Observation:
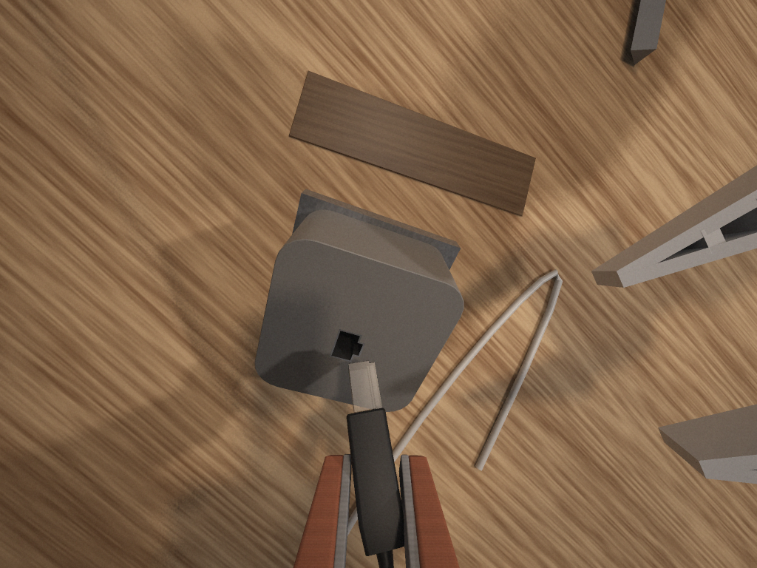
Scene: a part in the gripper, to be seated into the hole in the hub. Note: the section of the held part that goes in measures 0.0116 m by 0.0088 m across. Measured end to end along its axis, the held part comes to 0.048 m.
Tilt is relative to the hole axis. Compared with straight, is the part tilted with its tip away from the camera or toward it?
It's tilted with its tip toward the camera.
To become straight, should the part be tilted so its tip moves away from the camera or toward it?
It should be tilted so its tip moves away from the camera.
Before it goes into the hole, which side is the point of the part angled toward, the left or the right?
It's angled toward the left.
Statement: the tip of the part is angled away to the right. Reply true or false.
false
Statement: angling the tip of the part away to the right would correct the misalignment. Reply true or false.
true
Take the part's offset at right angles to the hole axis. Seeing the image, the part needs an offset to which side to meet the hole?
The left
